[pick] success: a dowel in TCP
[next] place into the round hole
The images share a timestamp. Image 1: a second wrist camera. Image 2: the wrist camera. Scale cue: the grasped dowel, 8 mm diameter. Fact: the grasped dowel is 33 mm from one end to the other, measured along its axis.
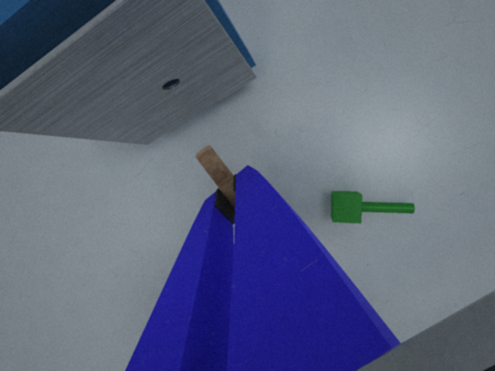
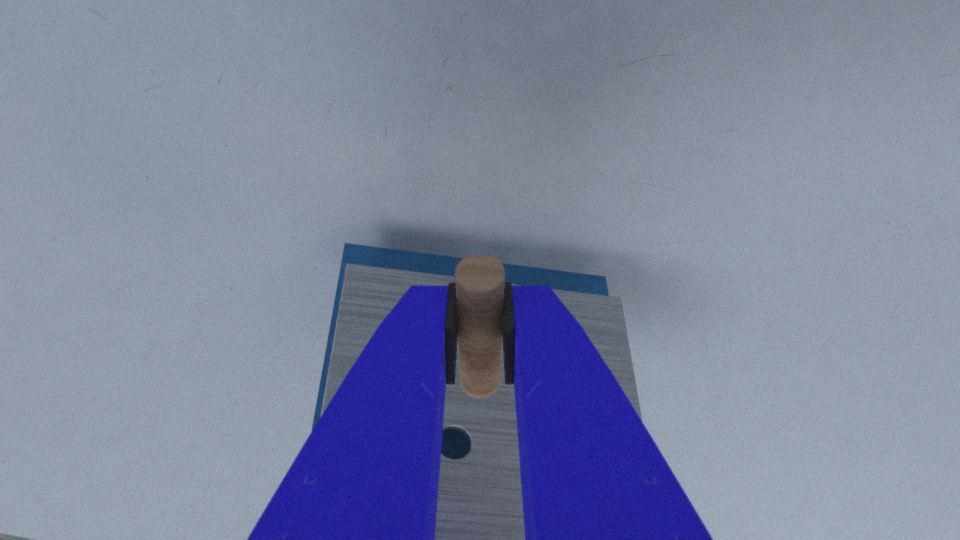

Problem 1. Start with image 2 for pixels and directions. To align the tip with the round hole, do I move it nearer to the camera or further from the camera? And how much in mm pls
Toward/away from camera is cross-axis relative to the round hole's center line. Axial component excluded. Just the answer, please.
Further, 3.1 mm
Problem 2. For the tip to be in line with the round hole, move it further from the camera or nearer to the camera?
Further
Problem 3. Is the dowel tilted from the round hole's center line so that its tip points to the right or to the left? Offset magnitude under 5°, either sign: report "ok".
Right
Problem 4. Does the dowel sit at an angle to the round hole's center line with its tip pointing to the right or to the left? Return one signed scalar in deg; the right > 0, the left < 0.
+10
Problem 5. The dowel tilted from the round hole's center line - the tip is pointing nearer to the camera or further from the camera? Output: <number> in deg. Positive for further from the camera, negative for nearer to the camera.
+3
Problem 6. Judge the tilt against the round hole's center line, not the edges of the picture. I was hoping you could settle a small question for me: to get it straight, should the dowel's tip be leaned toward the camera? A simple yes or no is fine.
Yes
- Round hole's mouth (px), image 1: (171, 85)
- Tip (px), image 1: (203, 151)
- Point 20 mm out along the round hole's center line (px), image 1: (192, 126)
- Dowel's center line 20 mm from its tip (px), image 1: (232, 189)
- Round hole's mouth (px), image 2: (454, 441)
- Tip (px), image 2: (480, 380)
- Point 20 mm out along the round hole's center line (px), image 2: (469, 398)
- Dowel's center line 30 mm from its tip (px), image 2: (480, 282)
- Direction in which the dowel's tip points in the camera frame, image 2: [0.00, 0.66, 0.75]
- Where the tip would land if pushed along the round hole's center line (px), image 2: (453, 454)
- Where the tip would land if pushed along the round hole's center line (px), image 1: (167, 83)
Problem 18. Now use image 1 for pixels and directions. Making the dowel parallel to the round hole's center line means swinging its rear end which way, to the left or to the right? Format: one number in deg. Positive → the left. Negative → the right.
+10
